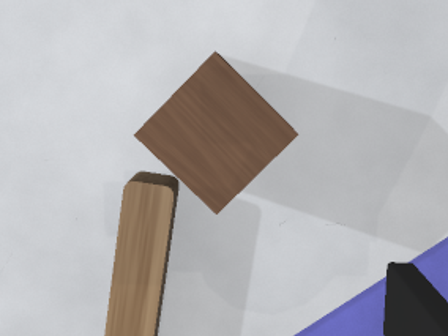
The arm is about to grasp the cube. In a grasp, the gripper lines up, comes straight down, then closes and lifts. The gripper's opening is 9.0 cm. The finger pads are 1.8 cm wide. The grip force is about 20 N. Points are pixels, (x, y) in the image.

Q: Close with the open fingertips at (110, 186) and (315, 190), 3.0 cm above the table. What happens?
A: It slips out as the fingers close.
